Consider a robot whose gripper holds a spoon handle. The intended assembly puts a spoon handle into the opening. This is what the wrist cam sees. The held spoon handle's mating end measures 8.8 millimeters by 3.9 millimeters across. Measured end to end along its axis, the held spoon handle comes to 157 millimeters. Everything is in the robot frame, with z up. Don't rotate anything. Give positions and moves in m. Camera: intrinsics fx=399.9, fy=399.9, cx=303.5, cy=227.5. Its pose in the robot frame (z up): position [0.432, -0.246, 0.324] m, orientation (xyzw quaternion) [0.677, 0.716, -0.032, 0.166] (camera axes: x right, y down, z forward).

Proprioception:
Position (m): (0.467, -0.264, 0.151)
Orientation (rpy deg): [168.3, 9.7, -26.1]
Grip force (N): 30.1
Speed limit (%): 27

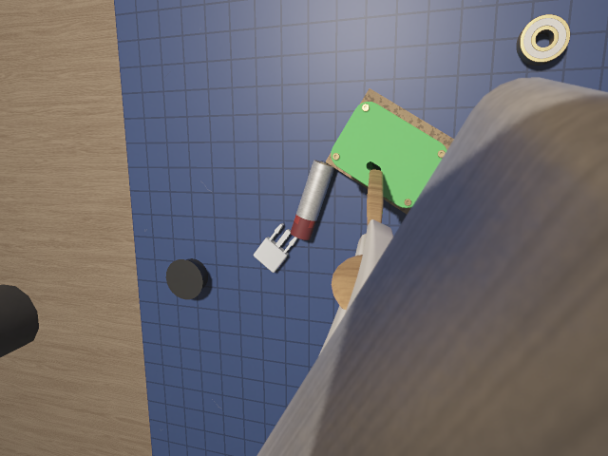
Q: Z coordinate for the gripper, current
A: 0.151
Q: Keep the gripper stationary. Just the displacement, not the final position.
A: (0.000, 0.000, 0.000)
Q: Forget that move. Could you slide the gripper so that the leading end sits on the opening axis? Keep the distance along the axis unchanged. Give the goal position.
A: (0.465, -0.266, 0.151)
